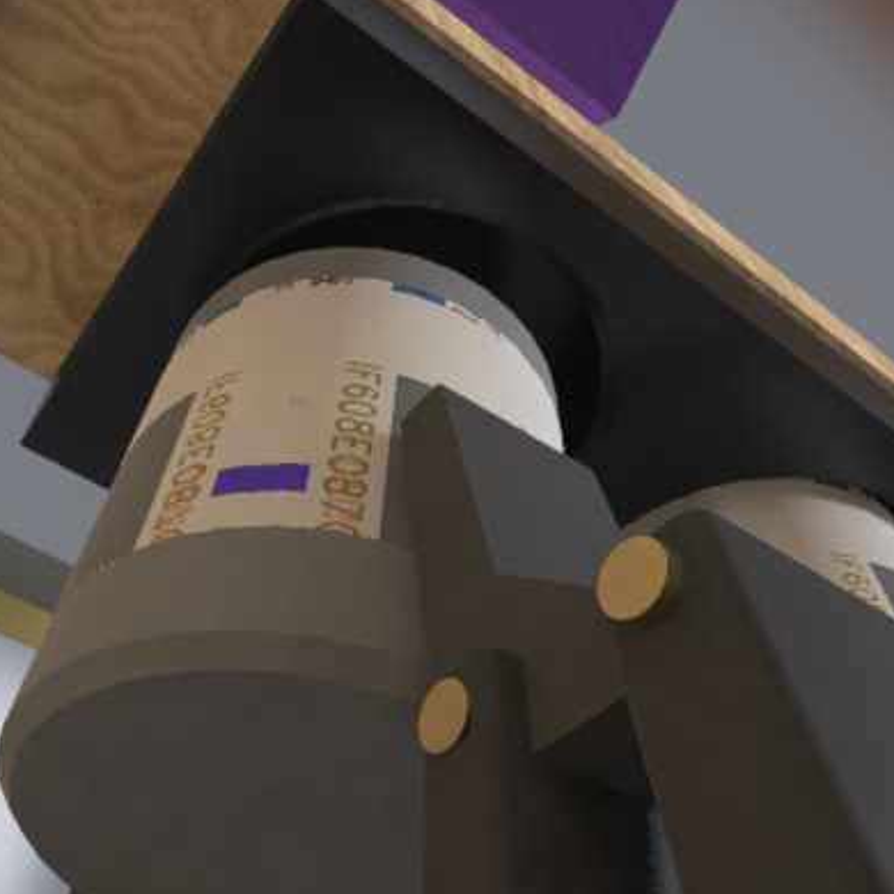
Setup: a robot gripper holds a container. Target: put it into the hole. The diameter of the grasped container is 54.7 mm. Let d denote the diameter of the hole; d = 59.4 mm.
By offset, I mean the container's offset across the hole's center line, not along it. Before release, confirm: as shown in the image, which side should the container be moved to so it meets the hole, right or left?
Right

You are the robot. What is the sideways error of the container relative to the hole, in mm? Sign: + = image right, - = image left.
-5 mm

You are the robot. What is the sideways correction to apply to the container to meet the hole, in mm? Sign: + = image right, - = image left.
+5 mm

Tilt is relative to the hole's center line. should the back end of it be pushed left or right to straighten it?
right

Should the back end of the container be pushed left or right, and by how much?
Right, 4°
